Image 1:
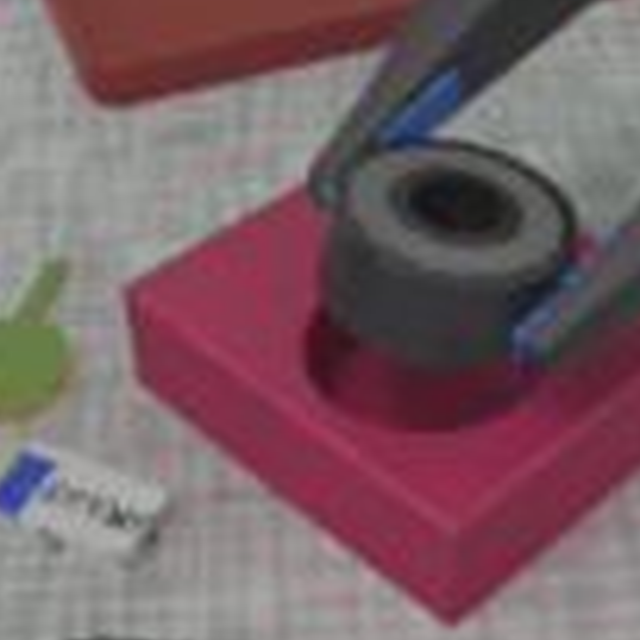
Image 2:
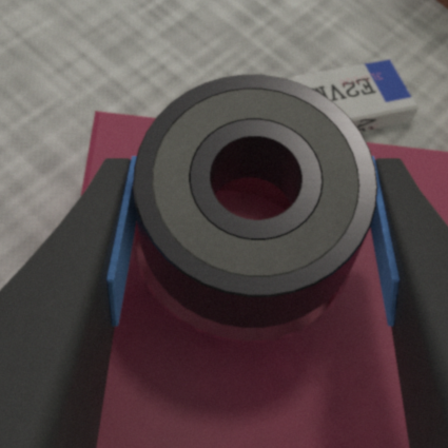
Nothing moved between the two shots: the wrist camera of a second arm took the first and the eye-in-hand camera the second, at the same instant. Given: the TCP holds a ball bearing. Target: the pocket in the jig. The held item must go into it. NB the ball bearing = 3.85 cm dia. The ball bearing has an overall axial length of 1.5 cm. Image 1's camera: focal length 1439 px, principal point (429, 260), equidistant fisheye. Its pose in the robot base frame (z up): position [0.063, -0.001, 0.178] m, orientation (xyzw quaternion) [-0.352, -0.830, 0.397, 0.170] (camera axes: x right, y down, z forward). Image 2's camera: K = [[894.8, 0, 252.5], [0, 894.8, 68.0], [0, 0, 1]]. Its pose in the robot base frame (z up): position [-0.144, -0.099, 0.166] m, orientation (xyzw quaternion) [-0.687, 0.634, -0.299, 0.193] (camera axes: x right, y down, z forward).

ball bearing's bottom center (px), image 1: (437, 286)
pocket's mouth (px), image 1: (425, 343)
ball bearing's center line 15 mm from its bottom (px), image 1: (455, 209)
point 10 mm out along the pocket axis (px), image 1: (425, 295)
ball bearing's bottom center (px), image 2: (250, 216)
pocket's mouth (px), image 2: (243, 235)
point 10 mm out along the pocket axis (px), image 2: (252, 206)
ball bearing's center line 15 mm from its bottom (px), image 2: (256, 178)
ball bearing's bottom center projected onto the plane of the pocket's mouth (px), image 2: (240, 246)
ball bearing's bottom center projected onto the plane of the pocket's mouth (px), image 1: (437, 337)
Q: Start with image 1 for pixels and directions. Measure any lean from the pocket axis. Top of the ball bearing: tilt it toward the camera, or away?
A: Toward
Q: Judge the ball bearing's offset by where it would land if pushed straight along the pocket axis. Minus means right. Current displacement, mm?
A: -2 mm
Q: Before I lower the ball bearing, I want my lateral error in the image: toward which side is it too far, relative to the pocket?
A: The right.
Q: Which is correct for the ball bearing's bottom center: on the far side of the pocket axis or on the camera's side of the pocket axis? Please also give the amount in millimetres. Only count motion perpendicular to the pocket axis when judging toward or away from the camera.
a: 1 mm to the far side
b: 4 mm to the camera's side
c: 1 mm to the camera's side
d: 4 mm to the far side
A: a
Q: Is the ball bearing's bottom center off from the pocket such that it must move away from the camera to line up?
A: no
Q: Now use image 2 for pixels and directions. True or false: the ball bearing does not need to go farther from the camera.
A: False
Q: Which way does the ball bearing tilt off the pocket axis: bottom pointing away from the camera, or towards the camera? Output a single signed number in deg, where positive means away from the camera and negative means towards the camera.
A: 9
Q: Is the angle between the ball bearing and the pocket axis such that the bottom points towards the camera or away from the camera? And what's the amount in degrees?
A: away, 9°
